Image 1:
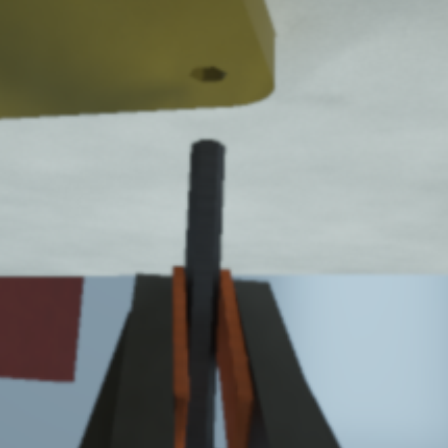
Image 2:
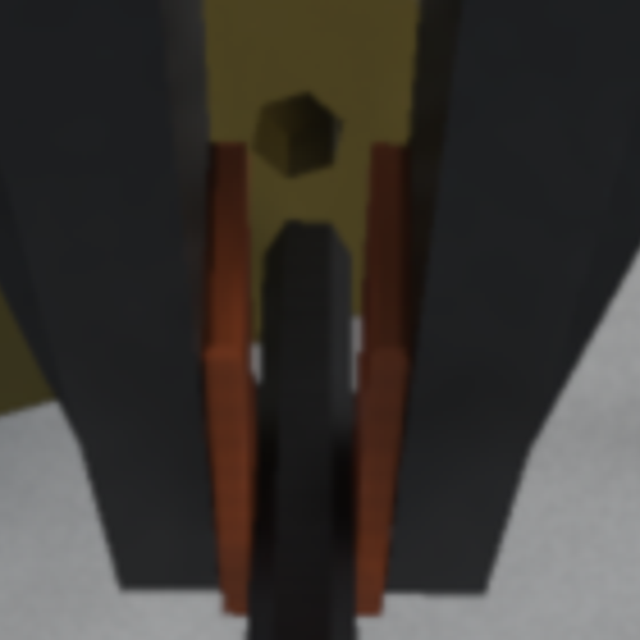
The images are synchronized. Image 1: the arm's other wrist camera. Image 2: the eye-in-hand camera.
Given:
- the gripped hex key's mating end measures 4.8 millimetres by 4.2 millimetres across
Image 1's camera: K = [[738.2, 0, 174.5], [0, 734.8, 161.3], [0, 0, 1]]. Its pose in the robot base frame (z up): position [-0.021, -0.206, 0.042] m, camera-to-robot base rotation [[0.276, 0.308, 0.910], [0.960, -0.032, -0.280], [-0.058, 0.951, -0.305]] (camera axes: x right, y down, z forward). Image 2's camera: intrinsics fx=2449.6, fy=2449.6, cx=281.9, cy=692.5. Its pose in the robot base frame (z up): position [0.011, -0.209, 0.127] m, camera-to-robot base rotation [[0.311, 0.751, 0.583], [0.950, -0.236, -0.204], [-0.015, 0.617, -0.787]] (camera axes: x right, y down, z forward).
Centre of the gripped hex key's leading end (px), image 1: [208, 143]
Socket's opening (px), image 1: [208, 74]
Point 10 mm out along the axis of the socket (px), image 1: [204, 143]
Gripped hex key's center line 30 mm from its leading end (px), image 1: [197, 371]
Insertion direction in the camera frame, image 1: [0.06, -0.95, 0.30]
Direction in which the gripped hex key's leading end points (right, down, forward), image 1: [0.06, -0.95, 0.30]
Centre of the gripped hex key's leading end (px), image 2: [307, 253]
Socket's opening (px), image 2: [297, 135]
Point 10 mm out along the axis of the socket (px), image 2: [295, 218]
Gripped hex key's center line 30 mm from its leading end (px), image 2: [302, 576]
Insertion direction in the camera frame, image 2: [0.02, -0.62, 0.79]
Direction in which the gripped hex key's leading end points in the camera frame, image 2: [0.02, -0.62, 0.79]
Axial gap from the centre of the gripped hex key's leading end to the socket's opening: 9 mm
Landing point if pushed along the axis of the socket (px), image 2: [308, 176]
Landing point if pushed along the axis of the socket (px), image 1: [211, 82]

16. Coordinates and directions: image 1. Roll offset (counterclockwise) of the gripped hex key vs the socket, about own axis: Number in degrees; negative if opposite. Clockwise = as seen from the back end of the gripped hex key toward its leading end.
-19

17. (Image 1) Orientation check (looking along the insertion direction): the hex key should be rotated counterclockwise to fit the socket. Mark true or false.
True

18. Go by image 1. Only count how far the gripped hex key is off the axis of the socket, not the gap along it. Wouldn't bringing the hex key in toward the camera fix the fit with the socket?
Yes

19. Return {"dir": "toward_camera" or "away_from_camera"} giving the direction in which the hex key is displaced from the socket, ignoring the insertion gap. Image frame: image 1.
{"dir": "away_from_camera"}
